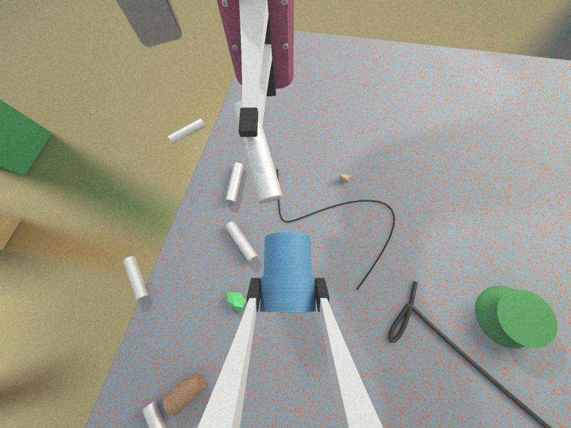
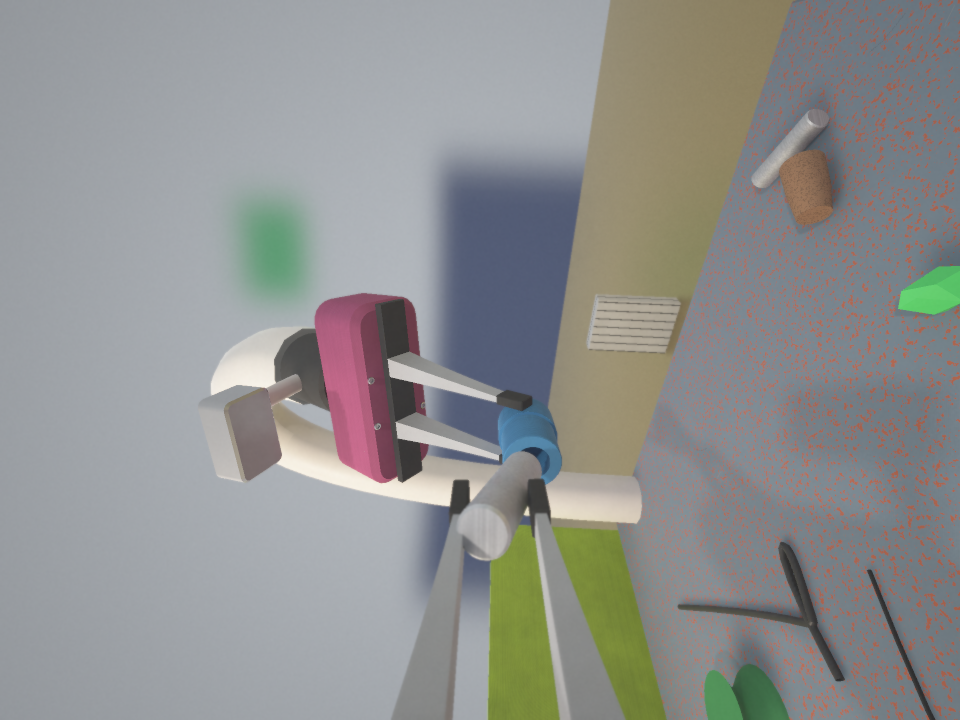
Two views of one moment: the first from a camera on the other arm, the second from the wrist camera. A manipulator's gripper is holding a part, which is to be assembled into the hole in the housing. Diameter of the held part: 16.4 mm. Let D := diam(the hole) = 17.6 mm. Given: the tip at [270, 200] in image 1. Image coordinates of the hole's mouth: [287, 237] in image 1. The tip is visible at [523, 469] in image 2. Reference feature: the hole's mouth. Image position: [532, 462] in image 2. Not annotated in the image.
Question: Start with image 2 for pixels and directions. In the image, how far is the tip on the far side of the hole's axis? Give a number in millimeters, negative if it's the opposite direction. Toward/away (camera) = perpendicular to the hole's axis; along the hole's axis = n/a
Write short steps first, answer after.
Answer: Image 2: tip at [523, 469], hole at [532, 462]
Image 1: tip at [270, 200], hole at [287, 237]
Let g be the gap along the axis, d the offset away from image 2's camera, and s the offset to the right in image 2
s ≈ -4.8 mm
In image 2 it looks 2.2 mm out along the axis: 0.53 g + 0.85 d + 0.02 s = 2.2
In image 1 it looks 23.8 mm out along the axis: 0.97 g - 0.03 d - 0.24 s = 23.8
Solving: g = 23.0 mm, d = -11.6 mm
Answer: -11.6
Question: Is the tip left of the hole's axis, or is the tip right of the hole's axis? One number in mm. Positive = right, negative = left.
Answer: -4.8
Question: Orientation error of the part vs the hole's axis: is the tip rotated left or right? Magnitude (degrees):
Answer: right, 12 degrees
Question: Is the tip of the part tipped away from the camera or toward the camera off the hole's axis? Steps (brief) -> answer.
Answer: Tip at [523, 469]
50 mm back along its center line: [495, 513]
If it were straight, that would be at [534, 555]
The difference has a component of 39.5 px toward the camera
At about 2.59 px/mm, that's 39.5 / 2.59 = 15.3 mm
Its back end leans asin(15.3 / 50) = 18° that way, so its tip points away from the camera
Answer: away
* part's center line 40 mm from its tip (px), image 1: [253, 142]
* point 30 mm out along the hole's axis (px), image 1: [287, 194]
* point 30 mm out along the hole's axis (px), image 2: [539, 500]
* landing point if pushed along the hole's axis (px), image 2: [519, 443]
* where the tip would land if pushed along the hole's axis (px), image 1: [269, 235]
